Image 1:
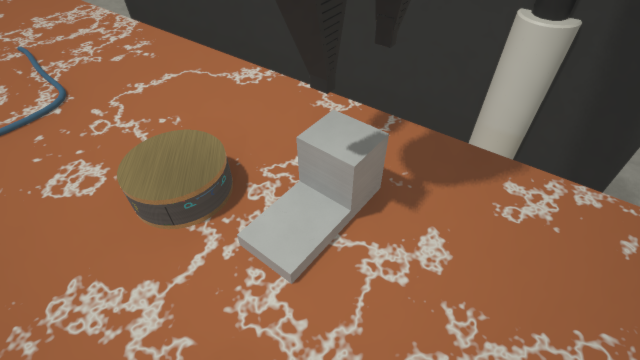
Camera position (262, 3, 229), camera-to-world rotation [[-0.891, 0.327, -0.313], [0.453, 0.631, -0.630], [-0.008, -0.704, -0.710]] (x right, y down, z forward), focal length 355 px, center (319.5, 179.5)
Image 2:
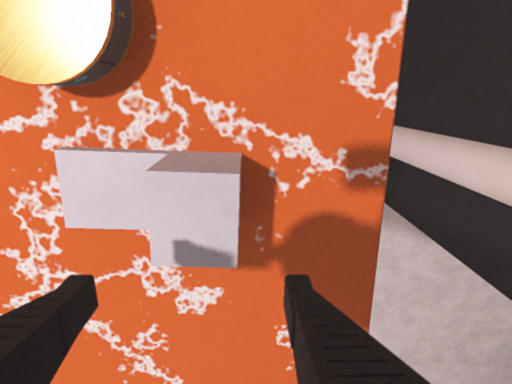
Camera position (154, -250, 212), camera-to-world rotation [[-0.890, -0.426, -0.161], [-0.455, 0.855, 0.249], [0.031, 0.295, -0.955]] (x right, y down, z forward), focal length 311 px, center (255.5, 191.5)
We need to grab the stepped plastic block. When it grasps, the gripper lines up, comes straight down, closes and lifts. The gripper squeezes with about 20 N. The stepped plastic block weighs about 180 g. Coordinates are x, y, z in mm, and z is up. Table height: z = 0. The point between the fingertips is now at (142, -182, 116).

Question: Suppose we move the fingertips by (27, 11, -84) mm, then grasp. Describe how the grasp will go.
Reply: A finger hits the stepped plastic block on the way in.
